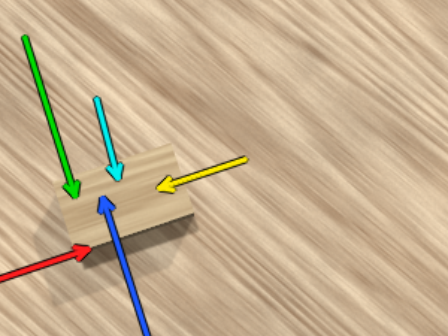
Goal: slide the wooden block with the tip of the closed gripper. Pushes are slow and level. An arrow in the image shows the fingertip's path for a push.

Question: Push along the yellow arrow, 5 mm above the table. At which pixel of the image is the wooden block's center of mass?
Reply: (124, 199)

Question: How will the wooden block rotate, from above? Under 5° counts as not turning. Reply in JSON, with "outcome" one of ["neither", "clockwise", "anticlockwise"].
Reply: {"outcome": "neither"}
